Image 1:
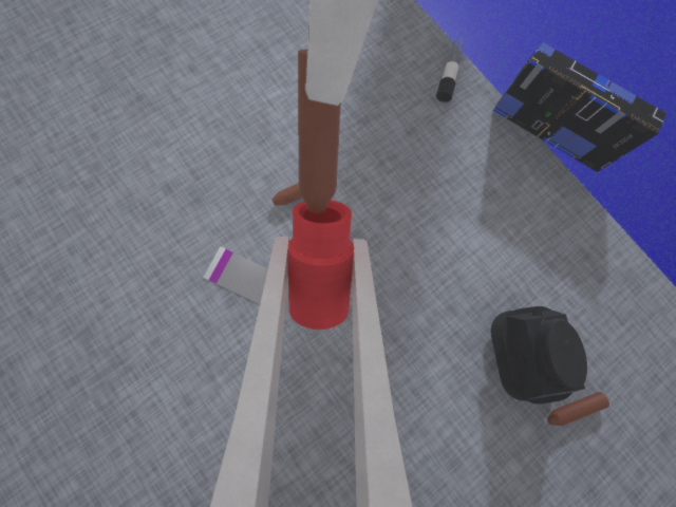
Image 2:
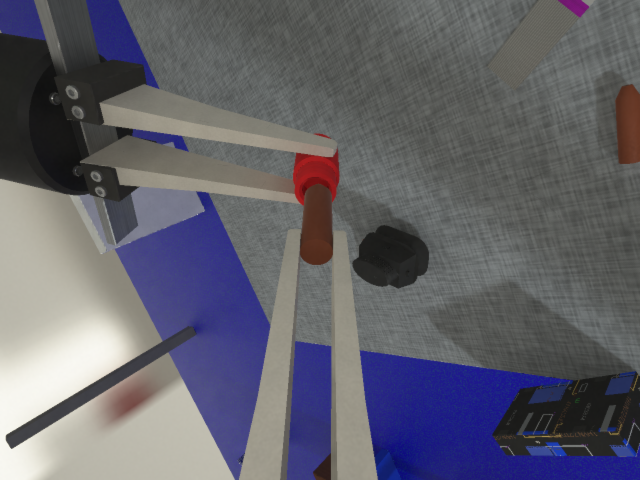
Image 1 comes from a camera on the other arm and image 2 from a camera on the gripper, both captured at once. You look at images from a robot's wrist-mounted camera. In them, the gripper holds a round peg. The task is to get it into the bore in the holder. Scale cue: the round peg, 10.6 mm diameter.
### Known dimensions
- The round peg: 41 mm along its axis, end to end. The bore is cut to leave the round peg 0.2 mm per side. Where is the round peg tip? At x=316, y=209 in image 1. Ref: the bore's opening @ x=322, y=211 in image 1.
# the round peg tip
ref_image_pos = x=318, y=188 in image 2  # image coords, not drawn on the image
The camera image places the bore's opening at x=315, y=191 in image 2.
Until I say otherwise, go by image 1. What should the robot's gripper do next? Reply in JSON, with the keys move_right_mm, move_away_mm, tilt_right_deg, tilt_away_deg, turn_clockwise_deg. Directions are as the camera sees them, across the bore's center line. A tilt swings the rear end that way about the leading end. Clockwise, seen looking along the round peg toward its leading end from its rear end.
{"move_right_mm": 1.5, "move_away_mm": -1.1, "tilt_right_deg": 0, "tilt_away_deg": 0, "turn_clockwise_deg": 0}
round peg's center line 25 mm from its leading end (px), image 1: x=319, y=120
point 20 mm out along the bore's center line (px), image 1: x=324, y=142
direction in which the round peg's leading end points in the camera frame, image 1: [-0.05, 0.84, 0.55]
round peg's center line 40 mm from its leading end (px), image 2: x=316, y=251
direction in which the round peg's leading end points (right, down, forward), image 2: [0.01, -0.60, 0.80]
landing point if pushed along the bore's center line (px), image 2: x=318, y=188
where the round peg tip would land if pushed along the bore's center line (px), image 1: x=316, y=210
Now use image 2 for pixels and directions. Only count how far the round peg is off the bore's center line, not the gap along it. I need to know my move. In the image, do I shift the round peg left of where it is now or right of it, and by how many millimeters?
Left of it, 1 mm
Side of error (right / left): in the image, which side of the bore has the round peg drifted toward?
Right
